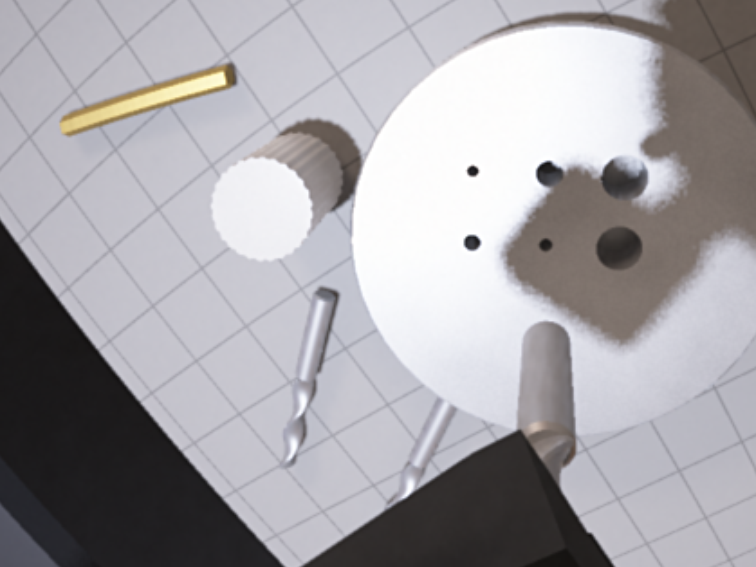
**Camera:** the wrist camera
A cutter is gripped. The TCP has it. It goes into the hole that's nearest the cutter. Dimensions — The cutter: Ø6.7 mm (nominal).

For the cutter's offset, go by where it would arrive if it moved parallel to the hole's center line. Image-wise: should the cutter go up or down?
Up
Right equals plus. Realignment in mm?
0.9 mm
